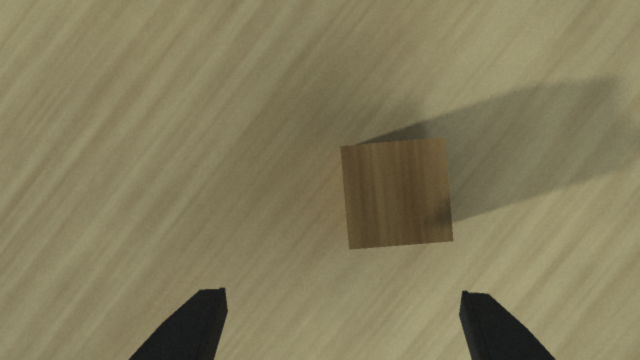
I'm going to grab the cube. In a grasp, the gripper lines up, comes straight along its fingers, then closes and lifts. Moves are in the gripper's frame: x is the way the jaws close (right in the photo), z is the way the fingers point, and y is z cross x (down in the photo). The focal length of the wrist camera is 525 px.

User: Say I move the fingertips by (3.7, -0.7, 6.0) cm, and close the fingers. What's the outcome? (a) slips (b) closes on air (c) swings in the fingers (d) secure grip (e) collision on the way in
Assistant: e

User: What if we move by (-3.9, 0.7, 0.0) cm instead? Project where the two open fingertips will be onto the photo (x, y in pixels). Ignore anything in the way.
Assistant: (82, 318) and (304, 322)
